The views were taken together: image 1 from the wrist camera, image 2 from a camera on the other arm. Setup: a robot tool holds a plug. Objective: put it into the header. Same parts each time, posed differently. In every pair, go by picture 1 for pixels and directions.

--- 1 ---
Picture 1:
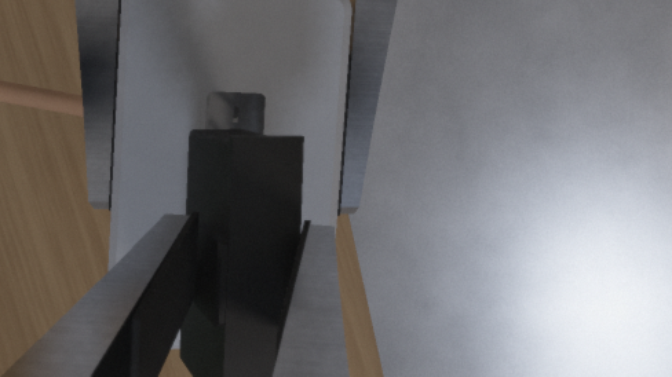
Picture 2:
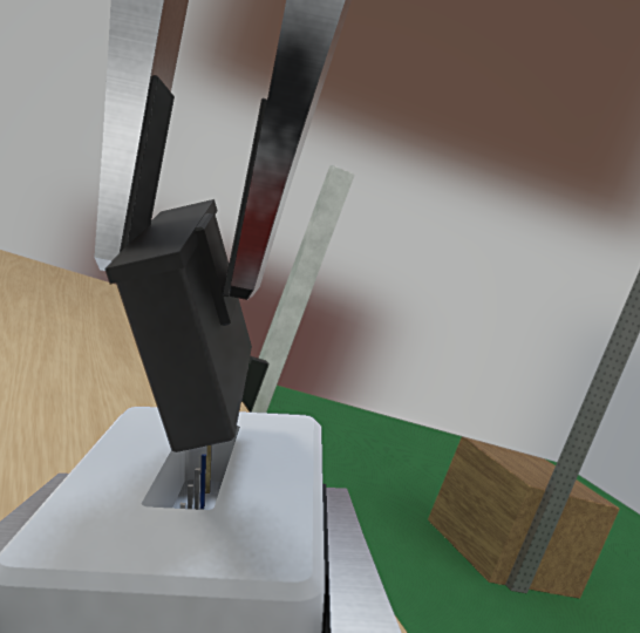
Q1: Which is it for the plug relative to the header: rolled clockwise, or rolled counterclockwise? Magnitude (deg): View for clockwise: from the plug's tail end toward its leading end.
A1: 0°

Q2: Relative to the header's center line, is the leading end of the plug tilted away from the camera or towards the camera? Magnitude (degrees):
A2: Away, 11°

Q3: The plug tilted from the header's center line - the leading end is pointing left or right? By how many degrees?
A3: Left, 15°

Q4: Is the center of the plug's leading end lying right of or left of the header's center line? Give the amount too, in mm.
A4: Left, 2 mm

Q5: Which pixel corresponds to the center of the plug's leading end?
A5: (212, 241)

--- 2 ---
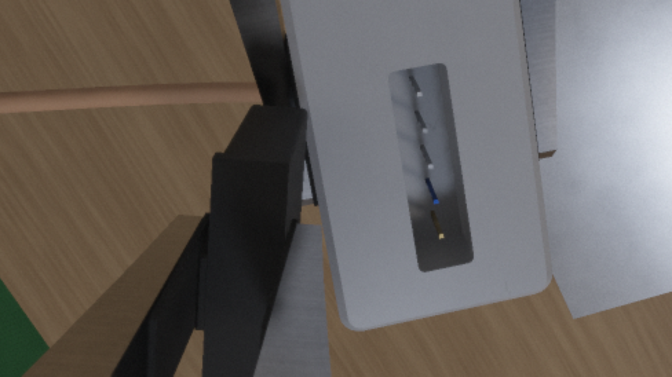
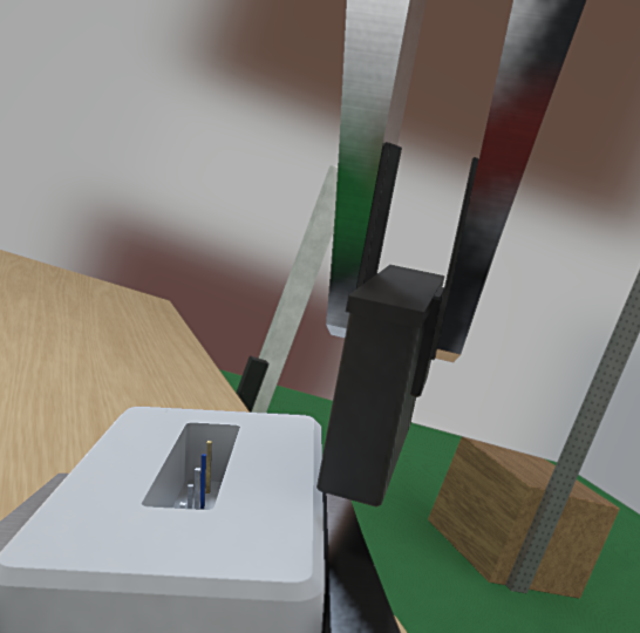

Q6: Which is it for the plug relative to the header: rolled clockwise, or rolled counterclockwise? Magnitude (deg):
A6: Clockwise, 14°

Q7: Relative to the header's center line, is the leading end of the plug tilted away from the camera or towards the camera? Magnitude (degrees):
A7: Away, 3°

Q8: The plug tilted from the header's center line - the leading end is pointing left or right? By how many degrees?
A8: Right, 7°

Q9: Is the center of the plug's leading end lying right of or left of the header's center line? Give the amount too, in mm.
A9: Left, 25 mm

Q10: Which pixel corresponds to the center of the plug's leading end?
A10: (272, 212)
